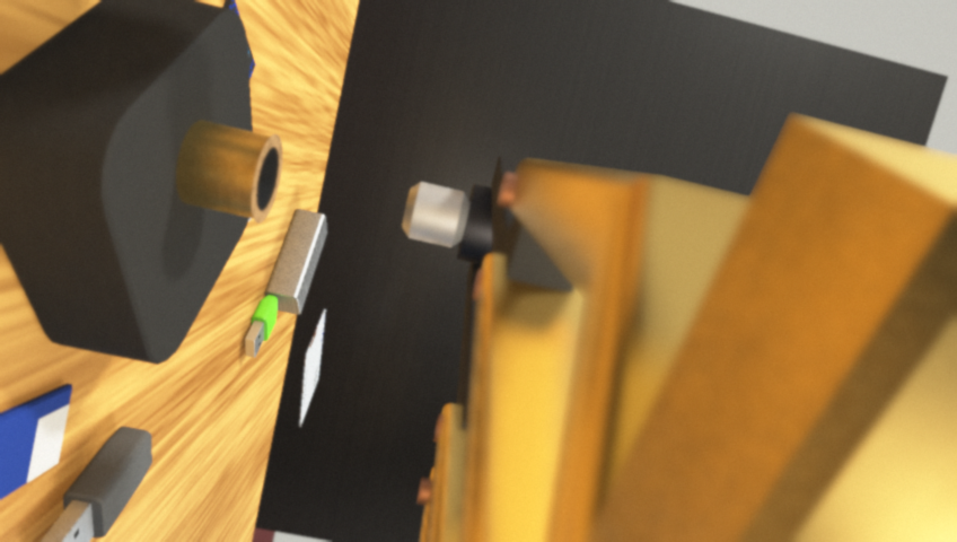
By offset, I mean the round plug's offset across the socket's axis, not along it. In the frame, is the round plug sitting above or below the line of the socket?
Above

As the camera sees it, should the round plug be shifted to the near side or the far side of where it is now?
the near side

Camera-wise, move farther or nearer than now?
Nearer

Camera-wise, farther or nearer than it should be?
Farther
